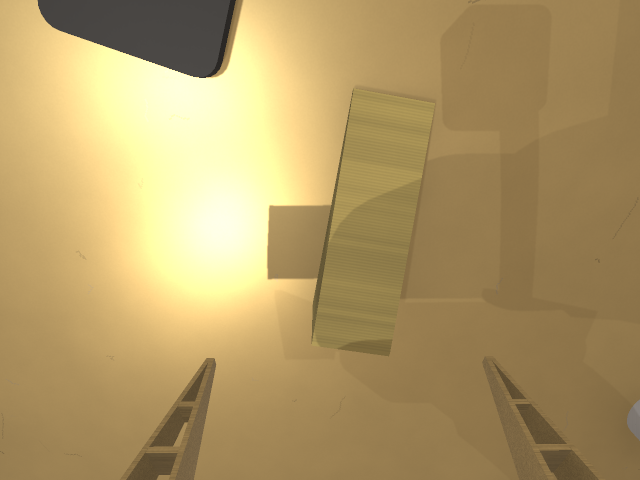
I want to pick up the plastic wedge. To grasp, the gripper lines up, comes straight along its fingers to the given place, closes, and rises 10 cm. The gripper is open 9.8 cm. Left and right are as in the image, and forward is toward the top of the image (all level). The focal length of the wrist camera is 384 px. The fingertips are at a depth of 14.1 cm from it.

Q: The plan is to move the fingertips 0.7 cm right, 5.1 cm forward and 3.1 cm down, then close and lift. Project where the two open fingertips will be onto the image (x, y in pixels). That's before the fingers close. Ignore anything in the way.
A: (240, 203) and (491, 201)

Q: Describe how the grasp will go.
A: The fingers miss it, and close on air.

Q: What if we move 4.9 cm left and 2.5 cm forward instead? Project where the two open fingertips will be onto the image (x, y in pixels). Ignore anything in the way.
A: (65, 301) and (352, 298)

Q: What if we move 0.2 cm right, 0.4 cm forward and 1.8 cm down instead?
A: (231, 324) and (472, 322)

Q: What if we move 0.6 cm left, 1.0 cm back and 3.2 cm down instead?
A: (222, 332) and (439, 330)

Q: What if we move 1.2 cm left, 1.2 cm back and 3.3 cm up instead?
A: (149, 467) and (479, 465)

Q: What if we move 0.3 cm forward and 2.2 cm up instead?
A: (196, 399) and (512, 397)

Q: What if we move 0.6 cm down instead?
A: (219, 351) and (477, 349)

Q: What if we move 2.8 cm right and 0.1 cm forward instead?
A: (292, 358) and (561, 356)
